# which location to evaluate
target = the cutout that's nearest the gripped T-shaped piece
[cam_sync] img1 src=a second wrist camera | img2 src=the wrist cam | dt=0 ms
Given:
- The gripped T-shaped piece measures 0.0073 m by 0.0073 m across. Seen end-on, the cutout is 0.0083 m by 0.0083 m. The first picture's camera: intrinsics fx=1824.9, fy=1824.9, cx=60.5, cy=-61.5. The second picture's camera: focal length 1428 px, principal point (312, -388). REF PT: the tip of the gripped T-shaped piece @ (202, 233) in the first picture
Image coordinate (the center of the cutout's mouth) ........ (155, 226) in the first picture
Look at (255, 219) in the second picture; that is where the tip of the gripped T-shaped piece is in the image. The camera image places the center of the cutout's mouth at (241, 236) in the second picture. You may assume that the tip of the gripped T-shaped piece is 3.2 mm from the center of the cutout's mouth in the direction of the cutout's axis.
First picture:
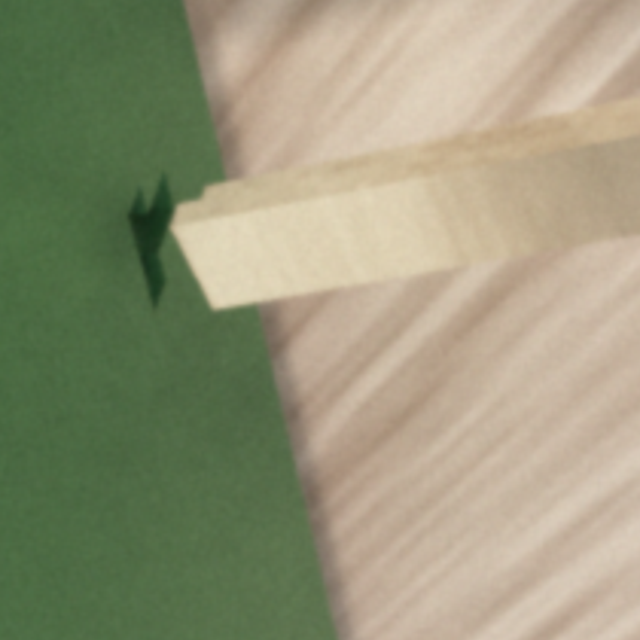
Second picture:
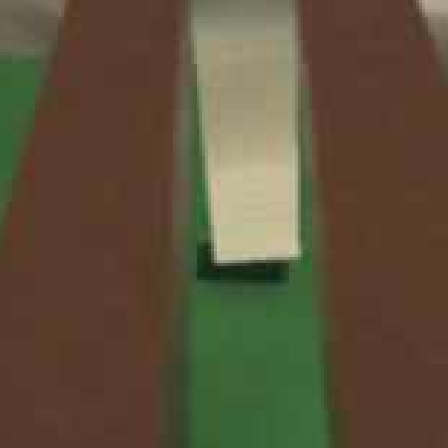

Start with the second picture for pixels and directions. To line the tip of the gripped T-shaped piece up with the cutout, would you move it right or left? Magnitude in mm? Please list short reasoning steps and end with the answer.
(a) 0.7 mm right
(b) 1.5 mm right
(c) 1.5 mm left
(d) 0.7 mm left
Tip at (255, 219), cutout at (241, 236)
Gap along the axis ≈ 3.2 mm
Pushed straight in, it lands at (249, 235)
Its miss has a component of 7.4 px right
Scale that way ≈ 11.07 px/mm
Offset = 7.4 / 11.07 = 0.7 mm
Final answer: d
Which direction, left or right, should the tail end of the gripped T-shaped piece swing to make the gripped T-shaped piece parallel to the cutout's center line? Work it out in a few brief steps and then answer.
Tip at (255, 219)
30 mm back along its center line: (245, 33)
If it were straight, that would be at (322, 37)
The difference has a component of 74.4 px left
At about 13.25 px/mm, that's 74.4 / 13.25 = 5.6 mm
Its tail end leans asin(5.6 / 30) = 11° that way, so its tip points right
Final answer: Right
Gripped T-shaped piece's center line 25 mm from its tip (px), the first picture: (564, 163)
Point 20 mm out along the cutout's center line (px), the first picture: (448, 221)
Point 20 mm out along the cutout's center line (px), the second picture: (281, 125)
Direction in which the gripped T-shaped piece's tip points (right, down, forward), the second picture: [0.00, 0.75, 0.66]
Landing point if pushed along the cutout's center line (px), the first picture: (158, 234)
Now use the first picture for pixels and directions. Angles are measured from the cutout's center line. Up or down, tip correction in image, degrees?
Up 9°
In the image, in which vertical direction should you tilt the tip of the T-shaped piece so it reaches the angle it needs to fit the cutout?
Up
